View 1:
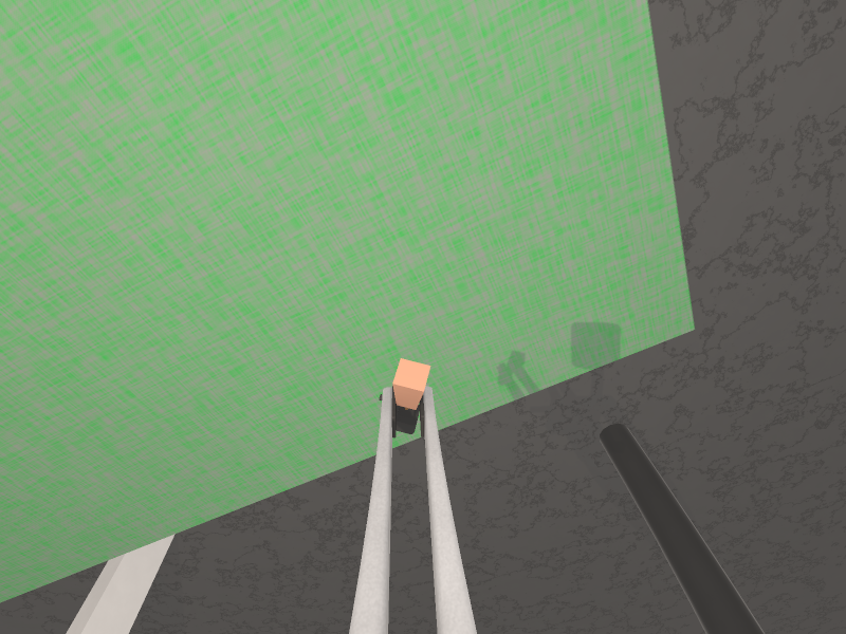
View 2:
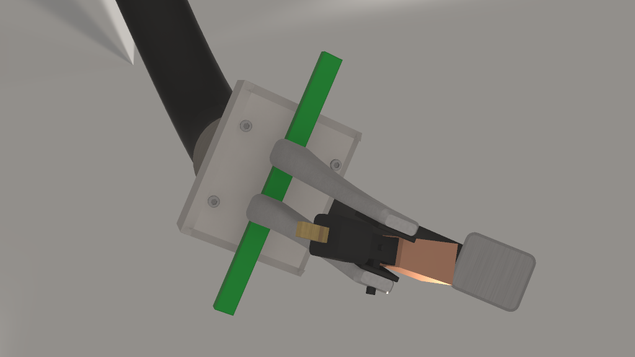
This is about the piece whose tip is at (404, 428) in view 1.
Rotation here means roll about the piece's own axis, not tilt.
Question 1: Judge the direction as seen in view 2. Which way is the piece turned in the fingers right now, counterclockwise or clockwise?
counterclockwise
